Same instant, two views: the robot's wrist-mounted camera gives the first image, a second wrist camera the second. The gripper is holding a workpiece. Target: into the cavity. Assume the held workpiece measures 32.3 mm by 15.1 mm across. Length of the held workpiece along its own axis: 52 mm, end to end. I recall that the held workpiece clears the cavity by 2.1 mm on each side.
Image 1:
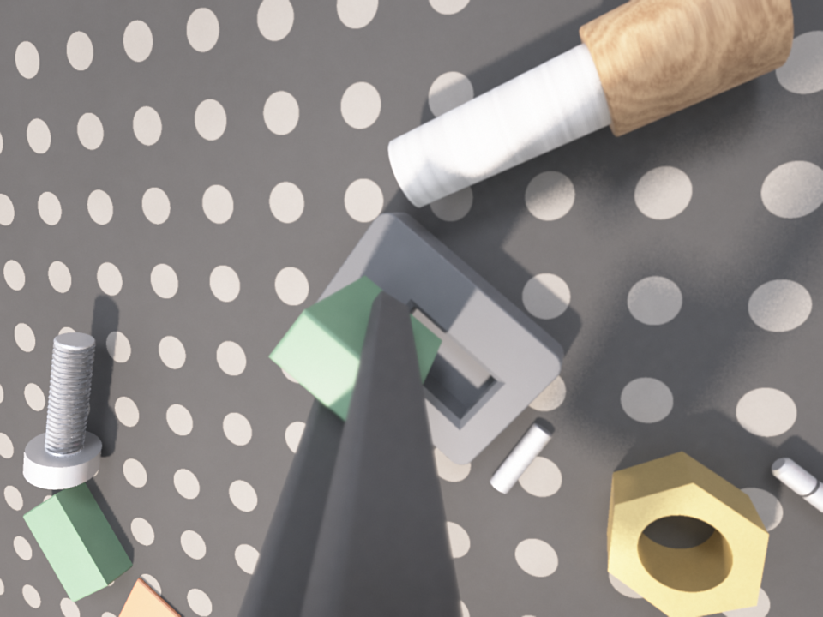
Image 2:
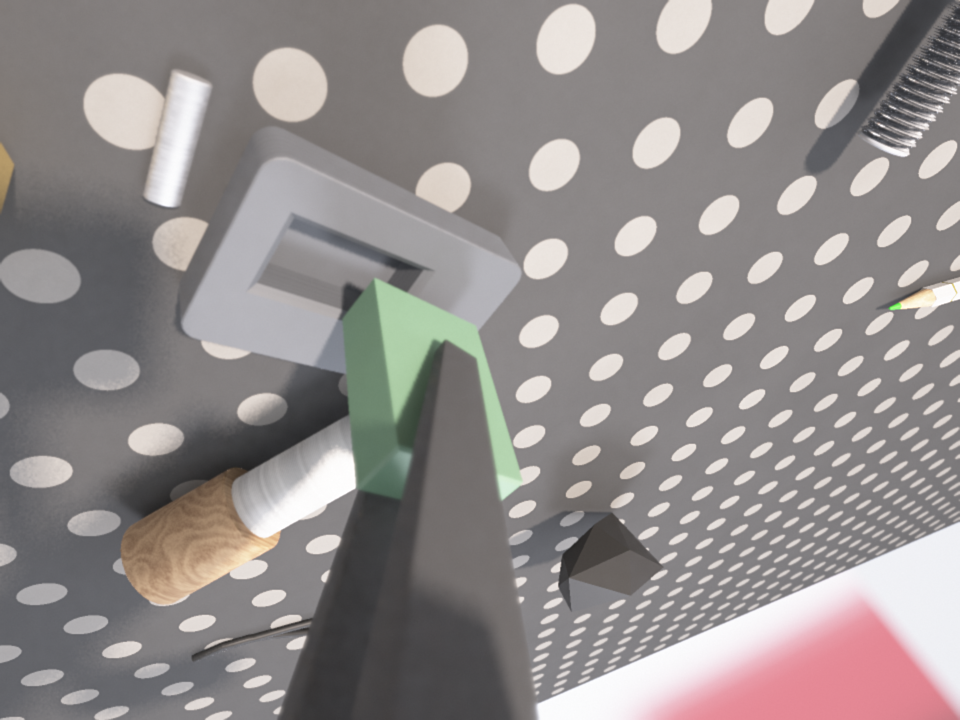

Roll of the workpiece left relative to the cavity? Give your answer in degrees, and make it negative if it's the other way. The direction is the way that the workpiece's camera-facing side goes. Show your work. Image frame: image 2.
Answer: Across its tip, its midline runs from (360, 298) to (456, 340)
Matched to the cavity, that would run from (359, 298) to (457, 340)
So it's rolled about 1° right
Answer: -1
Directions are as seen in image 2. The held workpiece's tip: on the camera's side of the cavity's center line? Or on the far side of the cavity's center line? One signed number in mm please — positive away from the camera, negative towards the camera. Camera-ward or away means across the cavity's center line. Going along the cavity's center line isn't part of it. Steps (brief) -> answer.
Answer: Image 2: tip at (411, 320), cavity at (346, 281)
Image 1: tip at (389, 324), cavity at (435, 365)
Let g be the gap along the axis, d the offset away from image 2's camera, and s the offset to the right in image 2
s ≈ 11.5 mm
In image 2 it looks 14.9 mm out along the axis: 0.63 g + 0.77 d - 0.05 s = 14.9
In image 1 it looks 1.4 mm out along the axis: 0.41 g - 0.56 d + 0.72 s = 1.4
Solving: g = 5.0 mm, d = 16.0 mm
Answer: +16.0
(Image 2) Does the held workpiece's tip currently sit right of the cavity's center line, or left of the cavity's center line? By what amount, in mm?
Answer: 11.5 mm right
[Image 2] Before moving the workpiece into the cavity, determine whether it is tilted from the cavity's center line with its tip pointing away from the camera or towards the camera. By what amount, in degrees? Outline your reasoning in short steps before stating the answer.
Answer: If it were straight, the workpiece would be seen about 45° from end-on
It's seen about 42° from end-on
Its tail end leans 45 - 42 = 3° towards the camera, so its tip points away from the camera
Answer: 3 deg away
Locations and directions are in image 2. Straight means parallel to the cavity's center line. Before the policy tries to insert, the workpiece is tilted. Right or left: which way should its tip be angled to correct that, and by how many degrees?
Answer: Left, 9 degrees
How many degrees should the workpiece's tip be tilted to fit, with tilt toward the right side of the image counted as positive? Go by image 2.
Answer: -9°
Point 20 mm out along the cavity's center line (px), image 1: (415, 384)
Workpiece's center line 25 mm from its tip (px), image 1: (369, 346)
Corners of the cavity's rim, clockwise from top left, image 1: (411, 307), (496, 383), (458, 422), (378, 348)
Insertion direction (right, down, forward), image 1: [0.35, -0.19, 0.92]
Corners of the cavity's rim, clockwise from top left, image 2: (295, 222), (425, 274), (387, 327), (257, 288)
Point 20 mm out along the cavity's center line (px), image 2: (365, 334)
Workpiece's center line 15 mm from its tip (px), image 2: (418, 360)
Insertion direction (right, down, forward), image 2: [-0.35, -0.69, 0.63]
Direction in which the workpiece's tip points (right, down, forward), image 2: [-0.20, -0.71, 0.68]
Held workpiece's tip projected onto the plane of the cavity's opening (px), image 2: (405, 308)
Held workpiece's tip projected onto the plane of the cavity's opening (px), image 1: (395, 321)
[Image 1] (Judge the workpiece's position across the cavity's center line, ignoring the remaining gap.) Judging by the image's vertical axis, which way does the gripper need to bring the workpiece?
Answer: Down
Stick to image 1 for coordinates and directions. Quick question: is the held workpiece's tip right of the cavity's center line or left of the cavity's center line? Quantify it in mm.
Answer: 14.1 mm left
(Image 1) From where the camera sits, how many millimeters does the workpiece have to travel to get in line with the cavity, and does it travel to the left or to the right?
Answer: 14.1 mm, to the right
